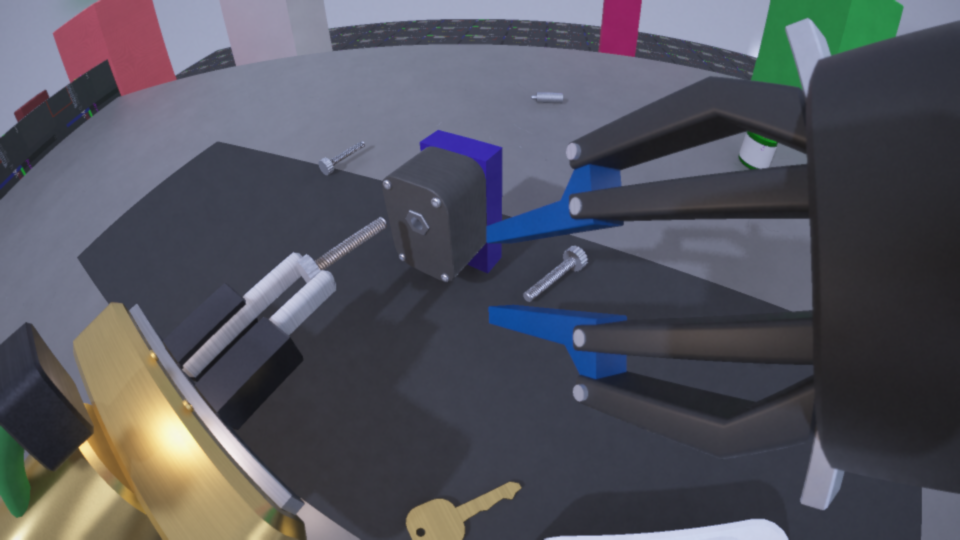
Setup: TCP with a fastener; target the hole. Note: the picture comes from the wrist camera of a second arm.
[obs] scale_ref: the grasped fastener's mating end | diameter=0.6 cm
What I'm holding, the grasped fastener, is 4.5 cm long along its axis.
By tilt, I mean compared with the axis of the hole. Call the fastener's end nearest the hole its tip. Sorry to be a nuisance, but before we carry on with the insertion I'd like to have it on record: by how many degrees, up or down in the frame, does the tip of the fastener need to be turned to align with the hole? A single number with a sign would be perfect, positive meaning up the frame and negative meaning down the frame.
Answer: +7°

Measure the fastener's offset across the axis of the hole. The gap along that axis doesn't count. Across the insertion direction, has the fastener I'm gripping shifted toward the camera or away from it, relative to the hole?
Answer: It has shifted away from the camera.

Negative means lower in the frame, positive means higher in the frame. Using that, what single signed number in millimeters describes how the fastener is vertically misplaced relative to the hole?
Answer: +11 mm

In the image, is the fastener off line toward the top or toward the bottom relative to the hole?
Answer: Toward the top

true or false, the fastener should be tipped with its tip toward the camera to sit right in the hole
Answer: false

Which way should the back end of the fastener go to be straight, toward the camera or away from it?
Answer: Toward the camera, by 6°.

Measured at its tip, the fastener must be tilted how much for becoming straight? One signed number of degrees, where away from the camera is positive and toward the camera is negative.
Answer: +6°
